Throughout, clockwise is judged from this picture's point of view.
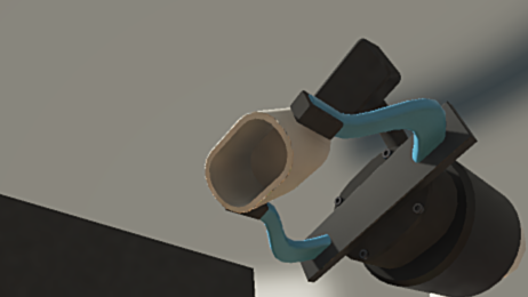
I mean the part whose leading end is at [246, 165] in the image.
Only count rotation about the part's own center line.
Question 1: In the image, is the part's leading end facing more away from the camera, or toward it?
Toward

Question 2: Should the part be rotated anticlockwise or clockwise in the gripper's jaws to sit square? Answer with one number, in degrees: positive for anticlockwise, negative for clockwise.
6.1
